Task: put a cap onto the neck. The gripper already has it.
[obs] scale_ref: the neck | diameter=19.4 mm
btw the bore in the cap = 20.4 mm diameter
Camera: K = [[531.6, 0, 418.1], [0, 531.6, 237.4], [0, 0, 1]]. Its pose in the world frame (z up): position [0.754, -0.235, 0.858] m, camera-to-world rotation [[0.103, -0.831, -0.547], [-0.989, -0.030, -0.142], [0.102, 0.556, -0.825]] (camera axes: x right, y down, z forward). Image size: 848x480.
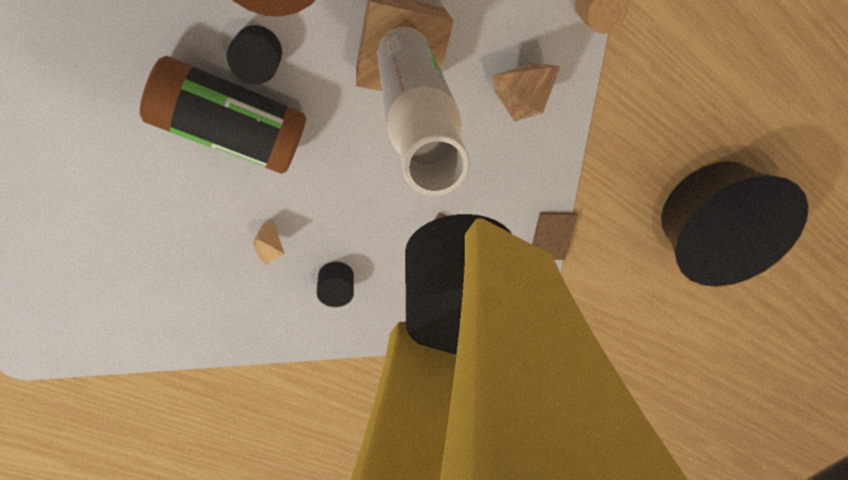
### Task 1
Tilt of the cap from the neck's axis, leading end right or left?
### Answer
right

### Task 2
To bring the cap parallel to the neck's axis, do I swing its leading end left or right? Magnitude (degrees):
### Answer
left, 8°

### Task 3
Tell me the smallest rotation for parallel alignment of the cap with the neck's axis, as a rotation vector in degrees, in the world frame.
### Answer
[3, 15, 0]

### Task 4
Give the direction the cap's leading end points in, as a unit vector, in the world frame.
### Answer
[0.26, -0.05, -0.96]

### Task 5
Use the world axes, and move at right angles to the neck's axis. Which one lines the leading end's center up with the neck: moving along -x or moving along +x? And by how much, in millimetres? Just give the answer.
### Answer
-x, 1.1 mm

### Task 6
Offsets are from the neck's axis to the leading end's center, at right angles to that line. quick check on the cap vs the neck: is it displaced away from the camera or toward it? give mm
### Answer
toward the camera, 1.3 mm

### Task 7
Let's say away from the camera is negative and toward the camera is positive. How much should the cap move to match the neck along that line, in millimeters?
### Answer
-1.3 mm

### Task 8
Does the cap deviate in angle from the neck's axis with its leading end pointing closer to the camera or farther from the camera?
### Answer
closer

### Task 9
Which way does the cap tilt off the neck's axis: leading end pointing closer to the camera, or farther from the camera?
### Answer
closer
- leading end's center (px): (460, 251)
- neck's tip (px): (436, 166)
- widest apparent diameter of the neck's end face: 67 px
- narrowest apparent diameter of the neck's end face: 59 px
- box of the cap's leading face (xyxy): [405, 213, 515, 283]
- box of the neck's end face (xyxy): [403, 135, 469, 196]
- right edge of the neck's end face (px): (468, 157)
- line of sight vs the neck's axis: 27°
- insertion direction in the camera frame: [-0.10, -0.56, 0.83]
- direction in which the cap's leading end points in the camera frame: [-0.02, -0.75, 0.66]
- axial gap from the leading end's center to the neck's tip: 44.1 mm
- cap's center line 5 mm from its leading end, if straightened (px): (464, 264)
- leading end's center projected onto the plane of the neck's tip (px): (434, 163)
